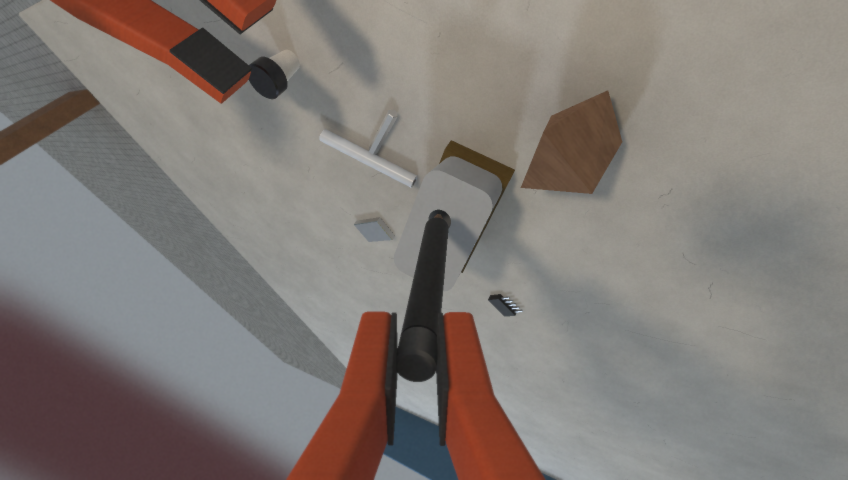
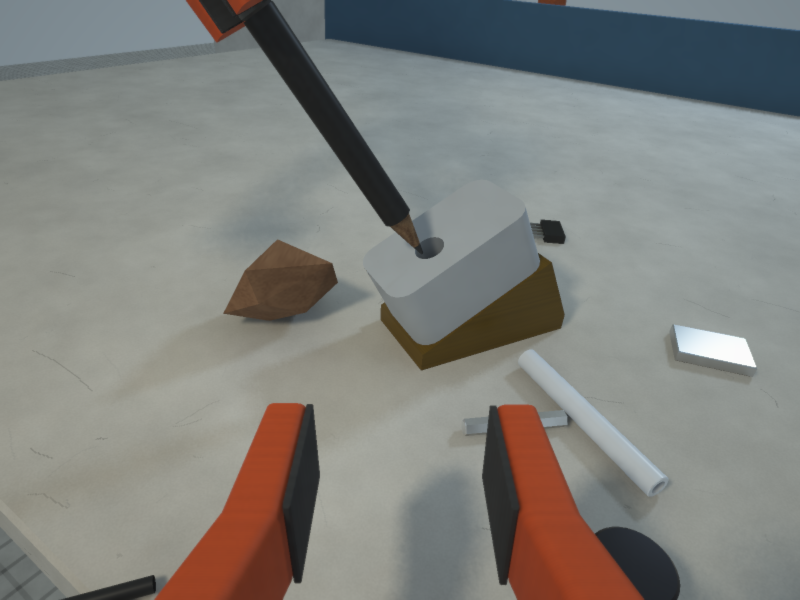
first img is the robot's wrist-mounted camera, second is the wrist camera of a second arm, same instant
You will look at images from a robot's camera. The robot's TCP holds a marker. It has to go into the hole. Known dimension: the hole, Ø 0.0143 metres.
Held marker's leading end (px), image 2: (422, 253)
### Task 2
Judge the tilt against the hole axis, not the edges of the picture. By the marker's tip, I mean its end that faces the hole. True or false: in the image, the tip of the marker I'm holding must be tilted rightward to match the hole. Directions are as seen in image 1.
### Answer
True
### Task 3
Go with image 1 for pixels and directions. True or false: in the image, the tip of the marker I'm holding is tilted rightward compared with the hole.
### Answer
False
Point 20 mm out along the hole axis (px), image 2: (414, 215)
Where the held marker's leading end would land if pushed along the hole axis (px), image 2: (423, 255)
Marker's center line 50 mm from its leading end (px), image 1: (433, 251)
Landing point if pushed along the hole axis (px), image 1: (439, 212)
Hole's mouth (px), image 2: (429, 247)
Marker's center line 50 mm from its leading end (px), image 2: (361, 164)
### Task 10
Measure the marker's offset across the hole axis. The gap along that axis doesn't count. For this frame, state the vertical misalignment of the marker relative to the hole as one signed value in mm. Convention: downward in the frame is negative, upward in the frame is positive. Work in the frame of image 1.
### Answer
+5.1 mm
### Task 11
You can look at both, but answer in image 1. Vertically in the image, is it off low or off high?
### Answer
High
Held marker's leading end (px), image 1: (438, 213)
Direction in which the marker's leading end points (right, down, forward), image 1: [0.11, -0.41, 0.90]
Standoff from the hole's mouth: 1.4 mm
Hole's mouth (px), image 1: (439, 220)
